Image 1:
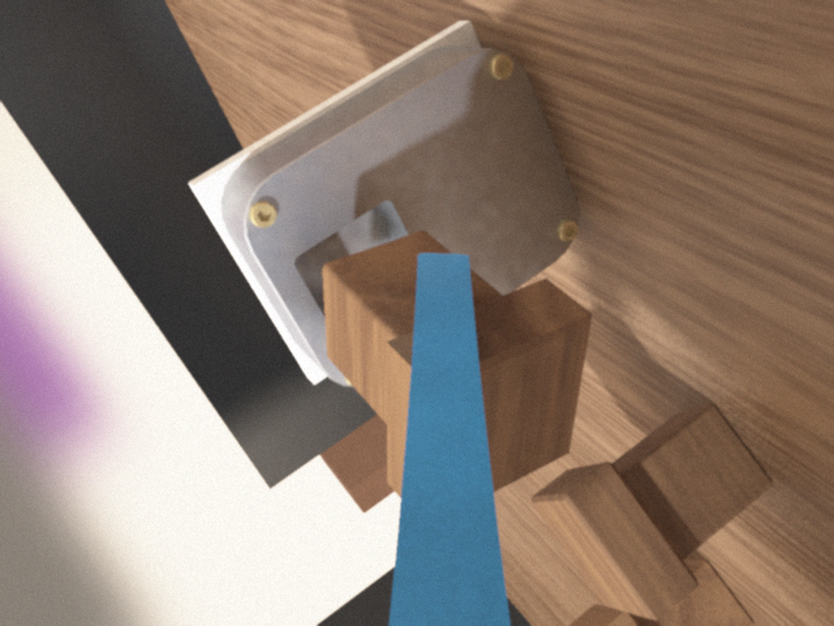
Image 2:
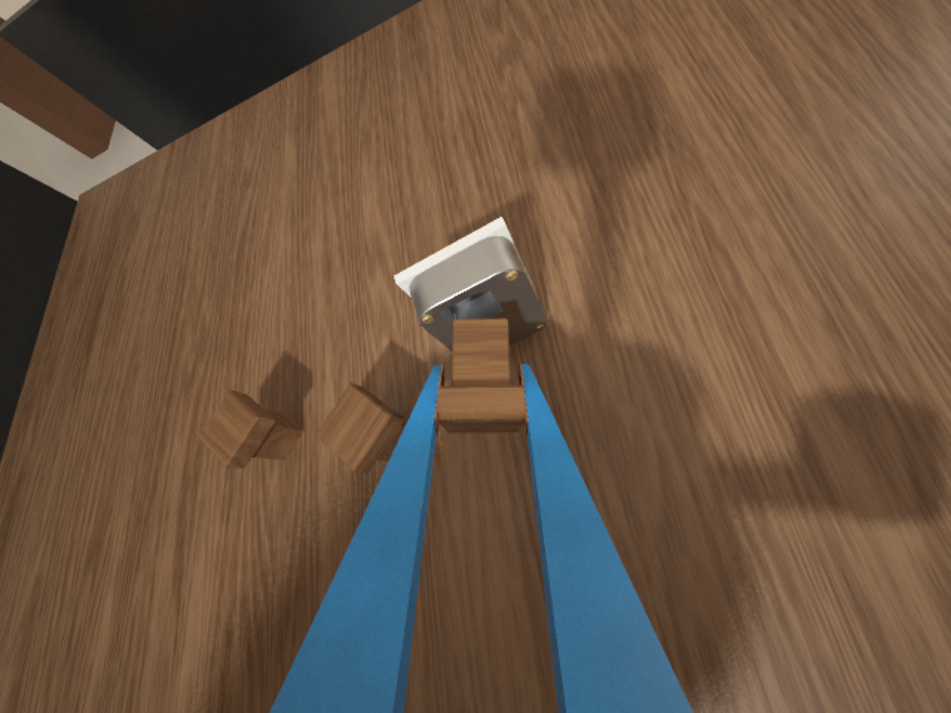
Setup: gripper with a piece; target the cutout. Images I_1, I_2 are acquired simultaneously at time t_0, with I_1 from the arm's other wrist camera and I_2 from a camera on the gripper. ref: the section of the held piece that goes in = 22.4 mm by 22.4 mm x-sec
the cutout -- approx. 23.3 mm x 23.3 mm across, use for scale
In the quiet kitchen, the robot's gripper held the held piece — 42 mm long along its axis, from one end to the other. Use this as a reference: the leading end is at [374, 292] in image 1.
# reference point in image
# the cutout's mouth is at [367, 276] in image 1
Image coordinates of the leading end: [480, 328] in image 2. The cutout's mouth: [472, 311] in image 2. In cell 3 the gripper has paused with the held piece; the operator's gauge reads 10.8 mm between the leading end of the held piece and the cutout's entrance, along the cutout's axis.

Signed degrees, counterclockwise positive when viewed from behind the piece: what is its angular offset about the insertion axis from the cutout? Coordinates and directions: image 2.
-18

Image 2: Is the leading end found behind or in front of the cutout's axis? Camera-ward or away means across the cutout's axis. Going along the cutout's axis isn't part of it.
in front

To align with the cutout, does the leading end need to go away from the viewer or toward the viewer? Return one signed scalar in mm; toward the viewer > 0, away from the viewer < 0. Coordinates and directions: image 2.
-2.9

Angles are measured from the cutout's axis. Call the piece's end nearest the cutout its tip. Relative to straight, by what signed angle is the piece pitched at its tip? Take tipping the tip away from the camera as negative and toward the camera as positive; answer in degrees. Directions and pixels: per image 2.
+5°

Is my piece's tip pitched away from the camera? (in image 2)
No.

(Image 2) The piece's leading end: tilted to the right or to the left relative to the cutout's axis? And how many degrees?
19 degrees right

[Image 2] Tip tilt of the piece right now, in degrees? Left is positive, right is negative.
-19°
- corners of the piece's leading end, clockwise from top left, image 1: [324, 264], [420, 232], [418, 317], [329, 352]
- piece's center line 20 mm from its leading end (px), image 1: [432, 350]
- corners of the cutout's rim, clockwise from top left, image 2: [438, 312], [487, 287], [503, 310], [459, 332]
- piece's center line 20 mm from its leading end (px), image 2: [481, 373]
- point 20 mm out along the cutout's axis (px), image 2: [487, 349]
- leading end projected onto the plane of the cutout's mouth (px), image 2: [472, 307]
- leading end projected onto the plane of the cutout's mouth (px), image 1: [353, 278]
